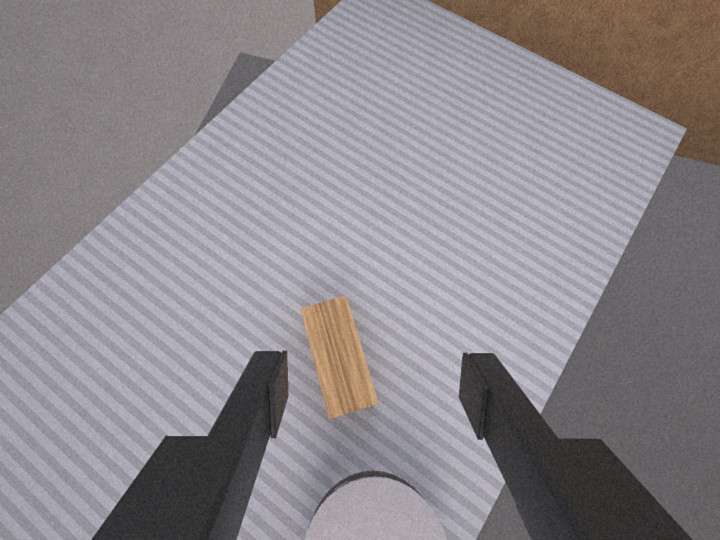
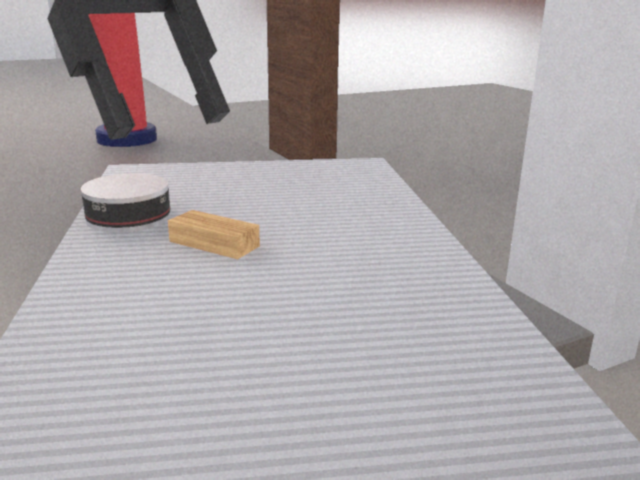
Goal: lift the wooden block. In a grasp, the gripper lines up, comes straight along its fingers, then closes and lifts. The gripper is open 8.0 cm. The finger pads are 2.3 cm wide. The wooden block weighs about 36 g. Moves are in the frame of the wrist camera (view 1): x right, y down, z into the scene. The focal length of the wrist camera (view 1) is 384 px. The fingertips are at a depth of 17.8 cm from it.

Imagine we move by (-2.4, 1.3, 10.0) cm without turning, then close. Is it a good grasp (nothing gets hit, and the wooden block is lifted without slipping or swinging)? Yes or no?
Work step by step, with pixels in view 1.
Open fingertips: (280, 354) and (391, 355)
Their height above the table: 1.3 cm
Way in: clear.
The fingers overlap it by 1.9 cm from their tips.
Width at the pads: 4.2 cm
Once gripped, the pads press on it head-on.
Weight: about 36 g
Center of mass: (338, 355)
The pads can hold that.
Answer: Yes

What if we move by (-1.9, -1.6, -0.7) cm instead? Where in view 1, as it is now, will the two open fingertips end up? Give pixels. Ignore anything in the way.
(242, 341) and (421, 343)

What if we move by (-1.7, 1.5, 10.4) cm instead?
(291, 355) and (400, 356)

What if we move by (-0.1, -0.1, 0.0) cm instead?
(285, 370) and (457, 371)

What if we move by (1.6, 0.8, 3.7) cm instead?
(329, 370) and (471, 371)

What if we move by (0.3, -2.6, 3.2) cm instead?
(303, 310) and (449, 312)

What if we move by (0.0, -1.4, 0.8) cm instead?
(291, 339) and (455, 341)

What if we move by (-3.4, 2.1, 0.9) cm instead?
(221, 412) and (385, 413)

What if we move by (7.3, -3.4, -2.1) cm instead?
(457, 304) and (651, 307)
